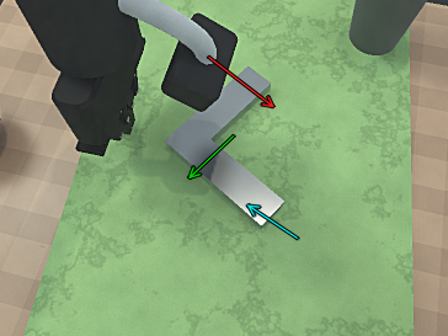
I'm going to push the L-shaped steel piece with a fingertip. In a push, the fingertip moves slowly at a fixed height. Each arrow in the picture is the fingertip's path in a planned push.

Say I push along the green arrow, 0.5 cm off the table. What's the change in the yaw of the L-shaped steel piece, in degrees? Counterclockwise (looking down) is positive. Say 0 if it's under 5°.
0
